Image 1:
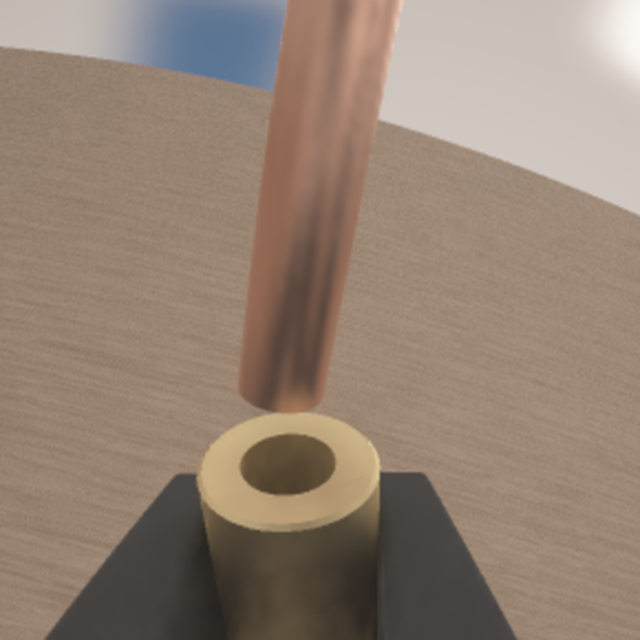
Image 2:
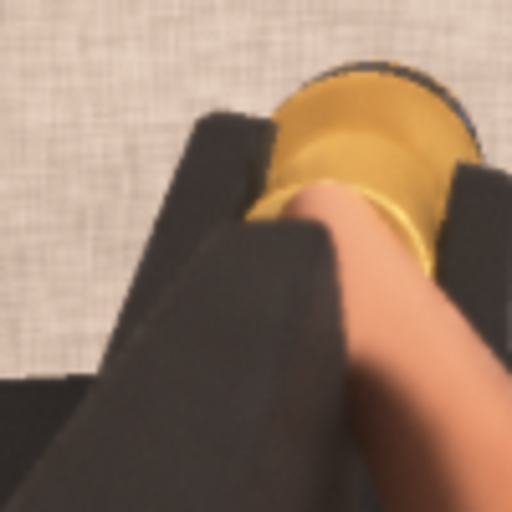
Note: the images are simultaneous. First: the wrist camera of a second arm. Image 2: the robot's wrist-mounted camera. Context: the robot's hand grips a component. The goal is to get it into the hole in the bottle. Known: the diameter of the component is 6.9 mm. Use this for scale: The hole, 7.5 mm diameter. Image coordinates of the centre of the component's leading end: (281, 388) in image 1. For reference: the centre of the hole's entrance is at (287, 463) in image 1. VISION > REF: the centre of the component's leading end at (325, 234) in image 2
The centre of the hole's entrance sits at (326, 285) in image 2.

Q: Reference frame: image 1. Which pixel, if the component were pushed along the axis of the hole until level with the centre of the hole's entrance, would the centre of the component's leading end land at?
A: (284, 430)

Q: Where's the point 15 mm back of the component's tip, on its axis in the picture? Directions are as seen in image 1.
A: (308, 209)

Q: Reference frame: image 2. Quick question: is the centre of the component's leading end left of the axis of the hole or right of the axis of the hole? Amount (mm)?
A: 0.5 mm right

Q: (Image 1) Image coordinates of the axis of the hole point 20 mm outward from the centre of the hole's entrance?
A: (271, 221)

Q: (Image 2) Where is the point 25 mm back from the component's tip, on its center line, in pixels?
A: (373, 314)

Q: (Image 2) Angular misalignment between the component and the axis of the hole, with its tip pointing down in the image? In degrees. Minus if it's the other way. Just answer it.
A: -1

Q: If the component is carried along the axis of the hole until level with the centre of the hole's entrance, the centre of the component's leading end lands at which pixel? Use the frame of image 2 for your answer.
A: (330, 224)

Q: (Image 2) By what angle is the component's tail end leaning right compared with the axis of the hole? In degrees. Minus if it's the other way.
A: +10

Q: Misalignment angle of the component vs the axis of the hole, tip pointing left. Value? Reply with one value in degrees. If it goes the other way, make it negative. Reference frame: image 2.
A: +10

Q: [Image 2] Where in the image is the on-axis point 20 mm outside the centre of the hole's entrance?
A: (299, 351)

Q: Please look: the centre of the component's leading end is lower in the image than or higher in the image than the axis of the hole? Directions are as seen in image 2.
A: higher

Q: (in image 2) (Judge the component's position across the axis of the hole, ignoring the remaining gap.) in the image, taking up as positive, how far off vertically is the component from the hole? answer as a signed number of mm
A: +4.2 mm

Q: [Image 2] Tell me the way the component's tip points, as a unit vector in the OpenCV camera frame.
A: [-0.25, -0.31, 0.92]

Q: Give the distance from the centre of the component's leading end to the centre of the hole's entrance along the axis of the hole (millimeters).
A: 4.2
